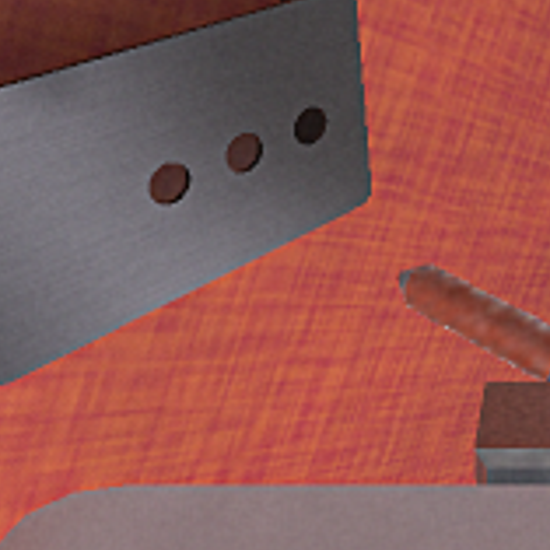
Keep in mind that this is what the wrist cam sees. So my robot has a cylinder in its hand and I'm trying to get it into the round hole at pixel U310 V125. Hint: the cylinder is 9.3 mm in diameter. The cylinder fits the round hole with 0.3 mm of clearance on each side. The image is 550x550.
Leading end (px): (401, 275)
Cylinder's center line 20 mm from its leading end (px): (478, 316)
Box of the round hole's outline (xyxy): [294, 106, 326, 145]
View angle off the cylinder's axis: 51.2 degrees
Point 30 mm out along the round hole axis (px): (395, 166)
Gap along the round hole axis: 63.0 mm
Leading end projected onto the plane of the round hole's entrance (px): (204, 165)
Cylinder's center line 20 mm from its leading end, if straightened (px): (478, 318)
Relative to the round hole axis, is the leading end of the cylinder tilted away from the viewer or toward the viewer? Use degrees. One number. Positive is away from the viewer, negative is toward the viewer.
1.1
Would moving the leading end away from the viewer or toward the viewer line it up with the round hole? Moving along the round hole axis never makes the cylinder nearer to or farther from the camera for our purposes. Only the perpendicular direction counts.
Away
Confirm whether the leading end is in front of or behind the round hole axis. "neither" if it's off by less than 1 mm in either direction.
In front
